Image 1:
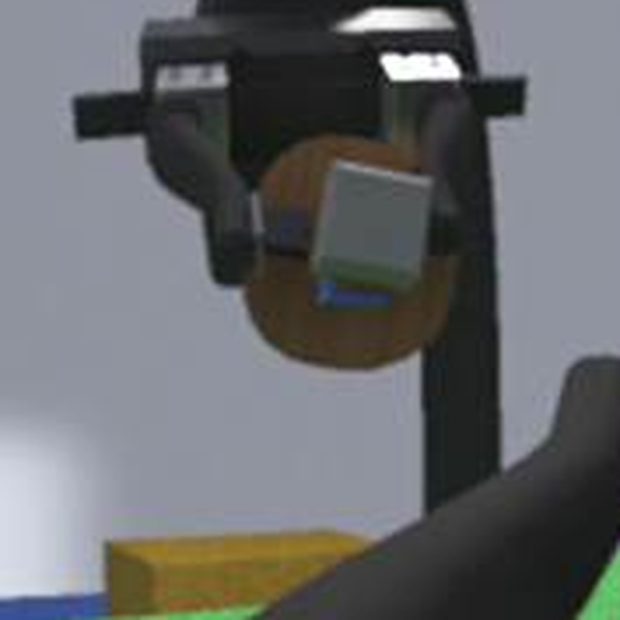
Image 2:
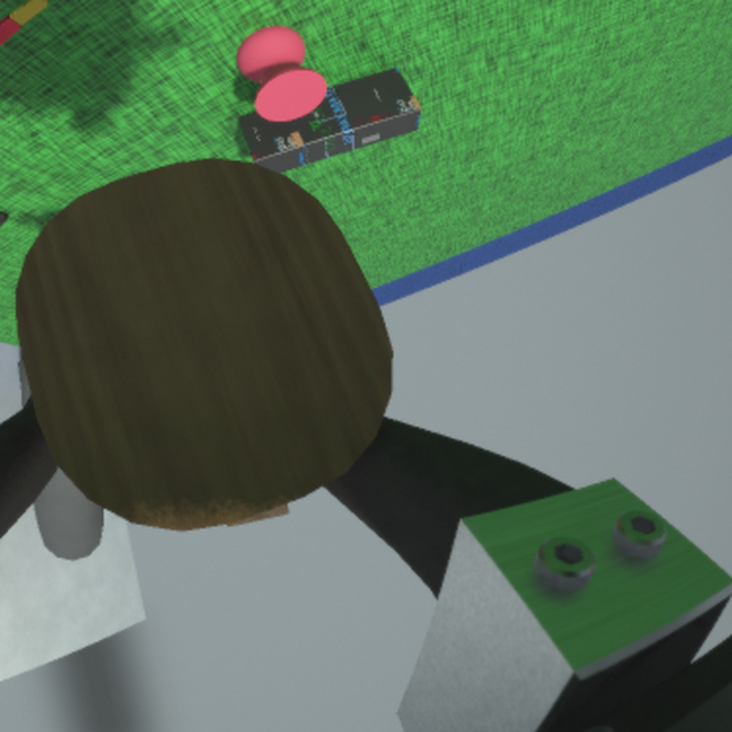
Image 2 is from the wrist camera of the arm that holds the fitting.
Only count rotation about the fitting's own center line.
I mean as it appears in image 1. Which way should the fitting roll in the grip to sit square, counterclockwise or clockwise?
counterclockwise
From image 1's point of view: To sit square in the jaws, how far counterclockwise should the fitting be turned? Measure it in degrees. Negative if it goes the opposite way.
15
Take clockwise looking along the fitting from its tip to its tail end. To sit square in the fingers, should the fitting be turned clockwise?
no
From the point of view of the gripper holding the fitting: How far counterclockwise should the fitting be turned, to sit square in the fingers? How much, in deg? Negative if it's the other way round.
-15
